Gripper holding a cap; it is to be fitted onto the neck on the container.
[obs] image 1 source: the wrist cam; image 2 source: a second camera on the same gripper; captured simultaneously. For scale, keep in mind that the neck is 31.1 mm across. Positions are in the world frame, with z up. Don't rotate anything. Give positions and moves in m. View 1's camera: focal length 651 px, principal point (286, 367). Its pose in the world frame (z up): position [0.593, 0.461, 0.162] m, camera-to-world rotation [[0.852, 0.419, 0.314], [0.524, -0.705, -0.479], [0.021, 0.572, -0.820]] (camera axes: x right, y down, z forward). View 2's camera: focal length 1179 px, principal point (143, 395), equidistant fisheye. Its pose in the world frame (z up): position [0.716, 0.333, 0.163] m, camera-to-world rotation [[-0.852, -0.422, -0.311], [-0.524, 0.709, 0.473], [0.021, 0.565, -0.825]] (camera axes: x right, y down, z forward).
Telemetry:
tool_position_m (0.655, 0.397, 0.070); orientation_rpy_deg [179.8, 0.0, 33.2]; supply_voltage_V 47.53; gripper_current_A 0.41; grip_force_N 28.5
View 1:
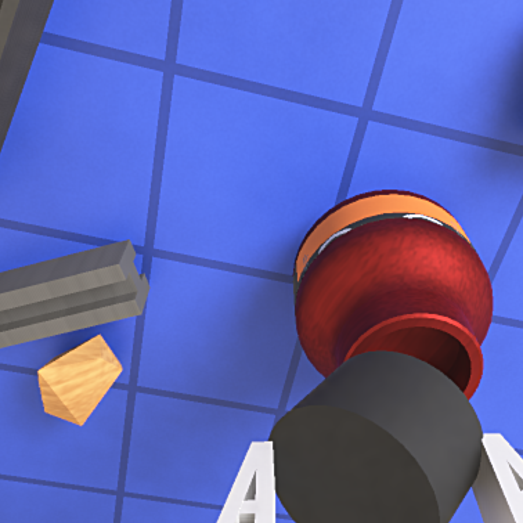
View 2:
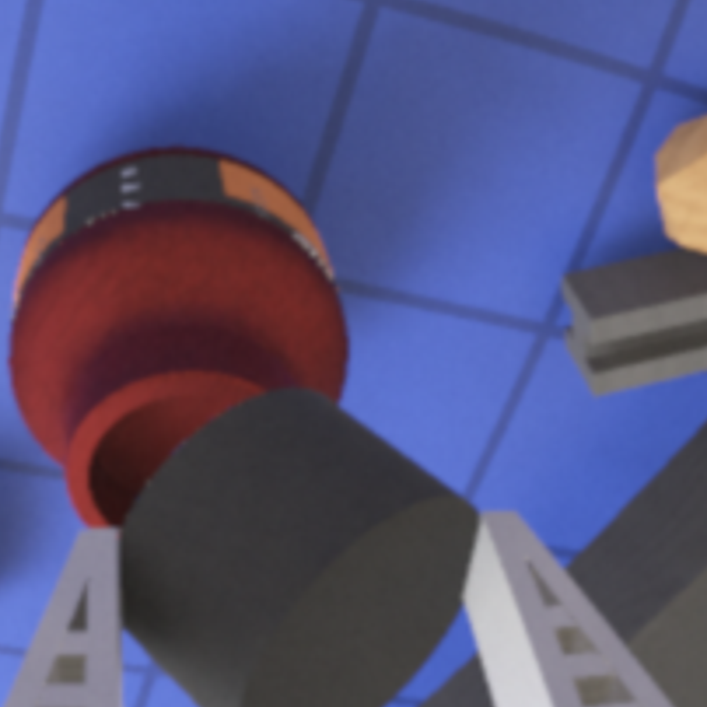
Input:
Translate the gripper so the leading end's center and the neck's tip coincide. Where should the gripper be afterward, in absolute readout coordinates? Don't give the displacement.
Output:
(0.657, 0.403, 0.057)
